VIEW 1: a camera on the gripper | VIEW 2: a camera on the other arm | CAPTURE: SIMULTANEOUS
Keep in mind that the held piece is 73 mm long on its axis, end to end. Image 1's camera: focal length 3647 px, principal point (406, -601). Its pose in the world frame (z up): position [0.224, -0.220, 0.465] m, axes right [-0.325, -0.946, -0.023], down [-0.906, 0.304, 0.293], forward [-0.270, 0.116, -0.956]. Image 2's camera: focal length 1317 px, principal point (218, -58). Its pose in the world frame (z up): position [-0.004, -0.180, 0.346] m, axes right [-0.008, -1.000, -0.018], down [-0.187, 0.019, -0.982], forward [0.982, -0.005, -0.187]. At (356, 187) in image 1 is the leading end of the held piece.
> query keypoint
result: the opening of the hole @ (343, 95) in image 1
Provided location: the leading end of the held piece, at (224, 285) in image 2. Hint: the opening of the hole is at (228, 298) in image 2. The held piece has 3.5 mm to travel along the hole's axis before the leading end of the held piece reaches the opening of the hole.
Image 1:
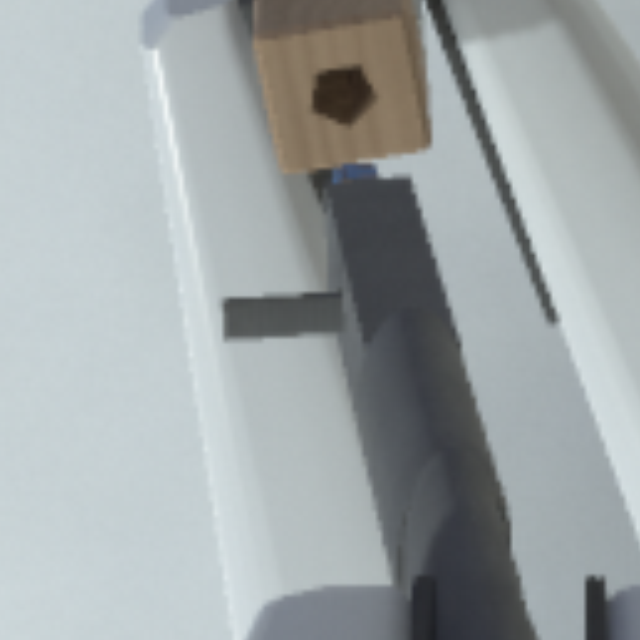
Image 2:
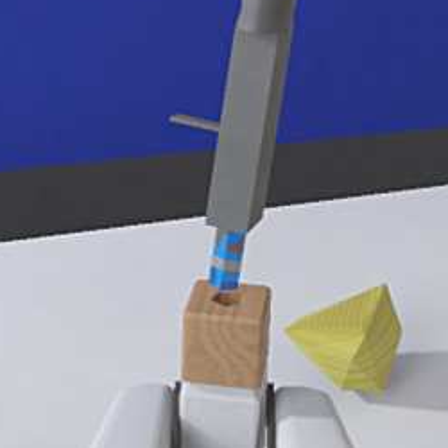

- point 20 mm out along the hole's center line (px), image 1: (347, 275)
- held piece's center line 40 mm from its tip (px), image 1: (441, 514)
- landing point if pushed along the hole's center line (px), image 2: (223, 315)
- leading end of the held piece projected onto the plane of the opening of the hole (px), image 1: (355, 157)
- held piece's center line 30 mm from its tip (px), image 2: (266, 14)

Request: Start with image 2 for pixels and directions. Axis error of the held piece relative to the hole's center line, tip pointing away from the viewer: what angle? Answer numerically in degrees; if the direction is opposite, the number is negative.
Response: -5.4

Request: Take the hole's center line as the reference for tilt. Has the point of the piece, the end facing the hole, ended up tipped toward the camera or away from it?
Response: Toward the camera
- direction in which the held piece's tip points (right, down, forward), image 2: [-0.15, 0.98, 0.10]
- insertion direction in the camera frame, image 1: [-0.03, -0.28, 0.96]
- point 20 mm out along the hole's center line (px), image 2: (234, 128)

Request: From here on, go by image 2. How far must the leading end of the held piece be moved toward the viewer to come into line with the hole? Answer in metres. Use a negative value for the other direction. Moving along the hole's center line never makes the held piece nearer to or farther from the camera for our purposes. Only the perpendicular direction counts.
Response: -0.0040

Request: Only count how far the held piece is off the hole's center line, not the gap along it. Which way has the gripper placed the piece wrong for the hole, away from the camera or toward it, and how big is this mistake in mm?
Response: Toward the camera, 4.0 mm.

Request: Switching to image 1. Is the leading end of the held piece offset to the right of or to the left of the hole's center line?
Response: right

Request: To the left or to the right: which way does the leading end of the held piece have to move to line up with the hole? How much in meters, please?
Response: left, 0.0006 m
